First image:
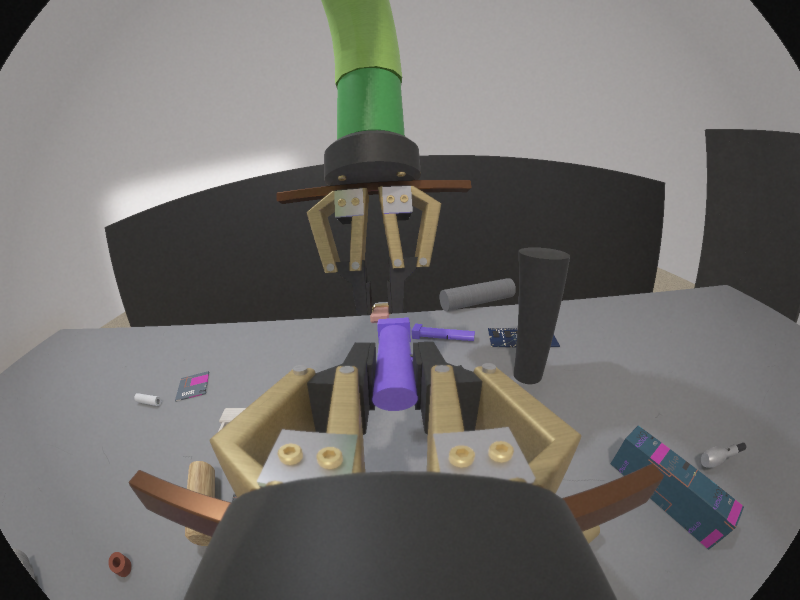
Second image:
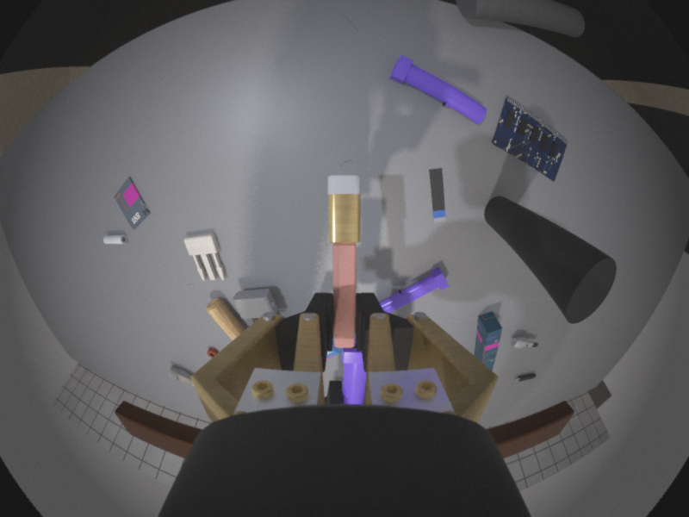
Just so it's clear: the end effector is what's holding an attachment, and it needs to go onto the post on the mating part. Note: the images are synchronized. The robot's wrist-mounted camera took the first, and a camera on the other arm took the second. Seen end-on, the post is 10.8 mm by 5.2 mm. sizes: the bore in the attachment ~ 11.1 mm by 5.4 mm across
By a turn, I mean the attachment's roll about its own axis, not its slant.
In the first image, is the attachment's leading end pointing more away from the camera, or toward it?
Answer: Away

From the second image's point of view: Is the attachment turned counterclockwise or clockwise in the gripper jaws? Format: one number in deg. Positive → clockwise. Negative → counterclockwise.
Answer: 3

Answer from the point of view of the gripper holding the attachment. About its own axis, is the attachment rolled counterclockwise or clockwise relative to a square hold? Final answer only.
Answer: Counterclockwise
